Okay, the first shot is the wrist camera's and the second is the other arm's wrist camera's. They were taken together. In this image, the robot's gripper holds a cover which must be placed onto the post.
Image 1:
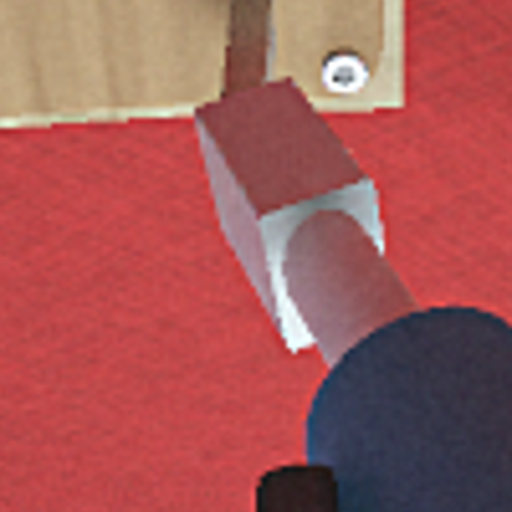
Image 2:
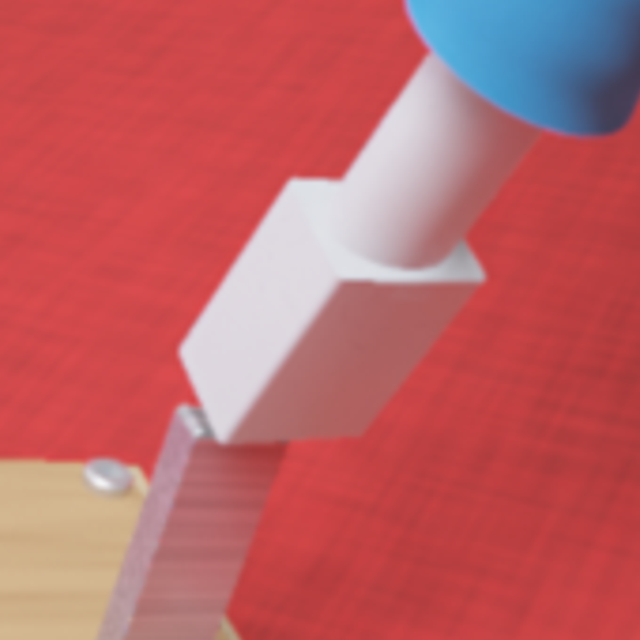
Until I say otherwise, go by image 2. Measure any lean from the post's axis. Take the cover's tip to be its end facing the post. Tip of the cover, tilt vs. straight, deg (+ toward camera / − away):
-16.0°
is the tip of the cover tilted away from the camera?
yes
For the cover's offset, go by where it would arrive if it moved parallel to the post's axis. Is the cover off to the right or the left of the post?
It's off to the right.
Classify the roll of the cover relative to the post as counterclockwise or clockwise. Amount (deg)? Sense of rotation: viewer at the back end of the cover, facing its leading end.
Counterclockwise, 7.1 deg
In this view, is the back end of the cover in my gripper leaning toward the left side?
No
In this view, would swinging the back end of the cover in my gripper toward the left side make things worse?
No
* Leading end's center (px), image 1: (255, 154)
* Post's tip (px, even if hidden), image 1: (244, 150)
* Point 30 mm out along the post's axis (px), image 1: (231, 314)
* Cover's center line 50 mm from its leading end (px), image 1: (440, 442)
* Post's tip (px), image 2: (235, 419)
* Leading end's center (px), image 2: (271, 393)
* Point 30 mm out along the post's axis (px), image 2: (335, 143)
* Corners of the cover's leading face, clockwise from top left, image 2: (176, 348), (319, 346), (364, 437), (218, 446)
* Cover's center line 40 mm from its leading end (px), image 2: (484, 97)
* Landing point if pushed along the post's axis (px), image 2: (258, 429)
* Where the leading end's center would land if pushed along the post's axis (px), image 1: (256, 135)
